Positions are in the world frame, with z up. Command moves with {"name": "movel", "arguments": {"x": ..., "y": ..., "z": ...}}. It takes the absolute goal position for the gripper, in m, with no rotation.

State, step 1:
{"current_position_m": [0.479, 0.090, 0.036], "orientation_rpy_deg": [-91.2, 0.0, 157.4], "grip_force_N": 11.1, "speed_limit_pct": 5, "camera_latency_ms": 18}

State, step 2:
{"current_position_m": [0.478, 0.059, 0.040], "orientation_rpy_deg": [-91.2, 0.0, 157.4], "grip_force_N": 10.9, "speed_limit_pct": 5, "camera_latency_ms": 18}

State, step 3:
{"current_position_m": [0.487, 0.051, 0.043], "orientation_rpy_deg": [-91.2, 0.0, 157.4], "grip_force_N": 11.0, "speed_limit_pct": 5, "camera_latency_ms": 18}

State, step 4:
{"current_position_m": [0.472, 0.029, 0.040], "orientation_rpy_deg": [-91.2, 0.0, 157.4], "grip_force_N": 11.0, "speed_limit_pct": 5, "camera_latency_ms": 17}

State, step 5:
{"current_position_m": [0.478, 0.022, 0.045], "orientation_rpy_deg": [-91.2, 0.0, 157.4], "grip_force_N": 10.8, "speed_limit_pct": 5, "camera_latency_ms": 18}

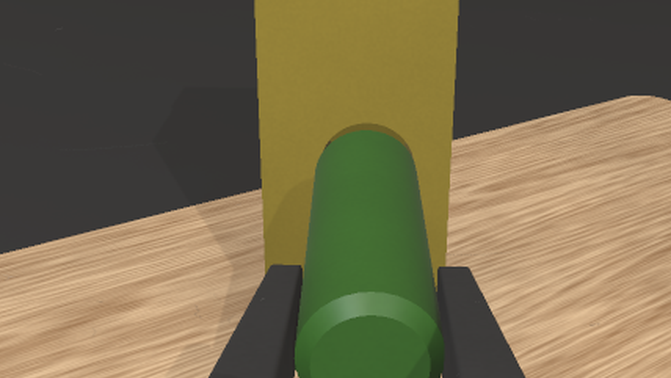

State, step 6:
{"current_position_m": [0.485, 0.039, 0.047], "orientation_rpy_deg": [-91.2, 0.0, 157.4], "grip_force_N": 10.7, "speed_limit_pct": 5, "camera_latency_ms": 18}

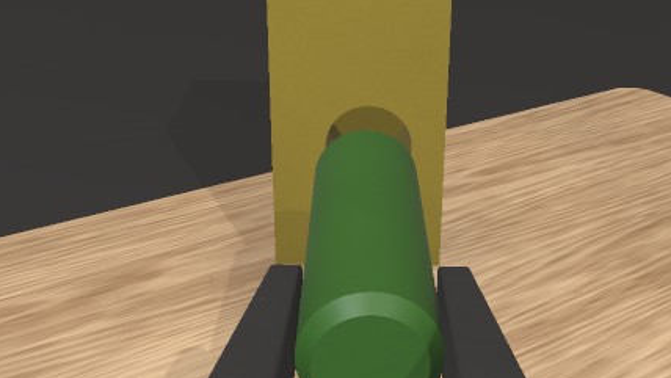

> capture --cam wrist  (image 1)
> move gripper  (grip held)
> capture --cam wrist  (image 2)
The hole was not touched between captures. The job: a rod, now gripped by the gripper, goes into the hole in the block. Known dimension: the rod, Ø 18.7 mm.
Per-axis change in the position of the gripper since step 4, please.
[0.013, 0.010, 0.007]

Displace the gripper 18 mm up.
{"name": "movel", "arguments": {"x": 0.485, "y": 0.039, "z": 0.065}}
